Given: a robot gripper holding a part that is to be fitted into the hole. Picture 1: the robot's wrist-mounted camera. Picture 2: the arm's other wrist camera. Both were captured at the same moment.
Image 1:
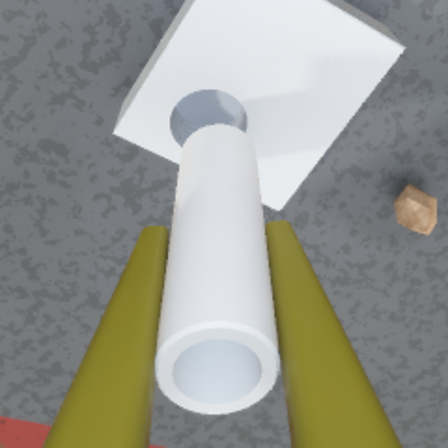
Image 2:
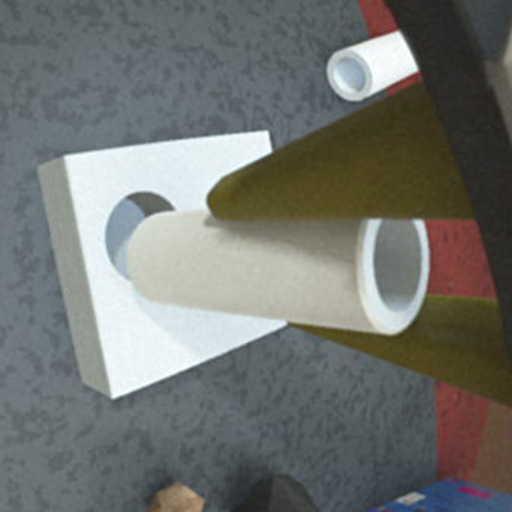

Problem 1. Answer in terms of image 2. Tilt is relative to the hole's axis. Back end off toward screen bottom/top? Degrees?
Toward screen top, 2°
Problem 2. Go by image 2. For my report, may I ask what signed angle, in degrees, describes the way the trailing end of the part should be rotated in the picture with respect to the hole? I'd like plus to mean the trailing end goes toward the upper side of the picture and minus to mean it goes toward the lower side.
-2°
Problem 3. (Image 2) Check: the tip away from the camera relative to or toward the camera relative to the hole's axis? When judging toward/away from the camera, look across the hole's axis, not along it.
toward
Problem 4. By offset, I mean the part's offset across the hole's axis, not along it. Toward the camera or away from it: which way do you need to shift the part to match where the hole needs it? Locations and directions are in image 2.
Away
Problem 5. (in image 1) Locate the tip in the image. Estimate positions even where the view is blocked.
(218, 157)
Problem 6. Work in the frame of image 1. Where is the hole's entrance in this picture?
(208, 123)
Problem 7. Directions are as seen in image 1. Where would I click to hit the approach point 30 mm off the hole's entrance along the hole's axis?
(208, 193)
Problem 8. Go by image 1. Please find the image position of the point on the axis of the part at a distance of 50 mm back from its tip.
(217, 323)
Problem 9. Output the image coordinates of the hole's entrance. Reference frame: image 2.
(146, 237)
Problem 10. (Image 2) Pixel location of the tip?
(166, 259)
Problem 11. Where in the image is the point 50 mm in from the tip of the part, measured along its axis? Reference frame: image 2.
(351, 259)
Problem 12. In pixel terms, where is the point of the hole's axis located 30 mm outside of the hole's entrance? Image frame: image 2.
(227, 236)
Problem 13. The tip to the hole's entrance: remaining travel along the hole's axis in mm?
10 mm
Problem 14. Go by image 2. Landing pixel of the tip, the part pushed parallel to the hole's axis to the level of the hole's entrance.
(142, 257)
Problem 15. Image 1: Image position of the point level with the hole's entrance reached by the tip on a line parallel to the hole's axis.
(218, 135)
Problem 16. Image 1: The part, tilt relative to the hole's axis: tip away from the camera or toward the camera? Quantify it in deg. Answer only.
away, 1°
